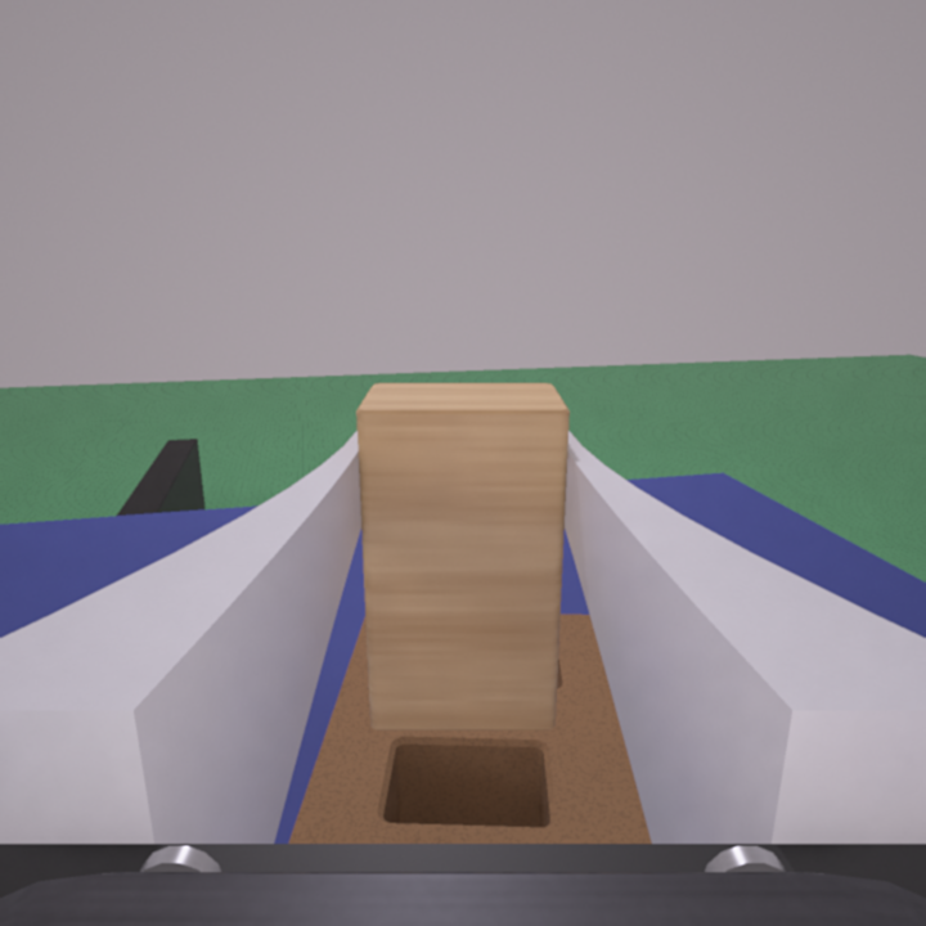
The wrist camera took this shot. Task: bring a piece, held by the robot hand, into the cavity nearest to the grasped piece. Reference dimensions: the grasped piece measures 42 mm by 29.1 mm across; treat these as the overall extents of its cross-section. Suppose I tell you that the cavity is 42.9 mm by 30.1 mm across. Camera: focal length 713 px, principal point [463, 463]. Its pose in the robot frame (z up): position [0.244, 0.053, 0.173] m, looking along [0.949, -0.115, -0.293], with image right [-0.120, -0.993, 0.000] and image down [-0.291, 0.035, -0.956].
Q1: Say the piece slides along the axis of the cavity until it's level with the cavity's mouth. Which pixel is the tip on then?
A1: [462, 808]
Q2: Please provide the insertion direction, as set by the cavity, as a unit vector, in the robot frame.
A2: [0.00, 0.00, -1.00]
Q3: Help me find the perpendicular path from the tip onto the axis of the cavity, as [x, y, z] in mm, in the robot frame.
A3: [10.6, -2.7, 0.0]
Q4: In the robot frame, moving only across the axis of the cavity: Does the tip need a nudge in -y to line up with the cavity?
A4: Yes
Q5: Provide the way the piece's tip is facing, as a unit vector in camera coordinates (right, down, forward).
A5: [0.00, 0.96, 0.29]
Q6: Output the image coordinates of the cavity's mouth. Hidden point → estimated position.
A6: [468, 778]
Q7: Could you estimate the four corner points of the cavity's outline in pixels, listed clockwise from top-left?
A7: [396, 739], [543, 743], [551, 823], [381, 818]
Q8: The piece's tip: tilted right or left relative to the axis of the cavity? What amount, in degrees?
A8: 0 degrees
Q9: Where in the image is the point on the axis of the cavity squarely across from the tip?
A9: [468, 667]
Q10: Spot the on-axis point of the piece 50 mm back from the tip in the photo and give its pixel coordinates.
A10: [462, 499]
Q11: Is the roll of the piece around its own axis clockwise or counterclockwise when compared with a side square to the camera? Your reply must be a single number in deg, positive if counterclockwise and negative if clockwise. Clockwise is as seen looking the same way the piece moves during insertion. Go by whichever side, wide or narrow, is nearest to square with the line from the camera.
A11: 0
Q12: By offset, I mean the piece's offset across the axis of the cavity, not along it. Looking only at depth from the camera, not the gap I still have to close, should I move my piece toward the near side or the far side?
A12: Toward the far side.
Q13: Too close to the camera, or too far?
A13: Too close.
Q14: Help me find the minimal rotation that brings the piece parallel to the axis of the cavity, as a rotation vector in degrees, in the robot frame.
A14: [0, 0, 0]
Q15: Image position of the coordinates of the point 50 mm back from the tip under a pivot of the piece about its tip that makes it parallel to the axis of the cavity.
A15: [462, 499]
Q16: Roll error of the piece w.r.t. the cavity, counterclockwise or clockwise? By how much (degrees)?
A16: Counterclockwise, 2 degrees
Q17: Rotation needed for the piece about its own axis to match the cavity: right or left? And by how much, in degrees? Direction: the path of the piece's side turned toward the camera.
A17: Left, 2 degrees
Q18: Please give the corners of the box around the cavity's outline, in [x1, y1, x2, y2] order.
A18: [381, 739, 551, 823]
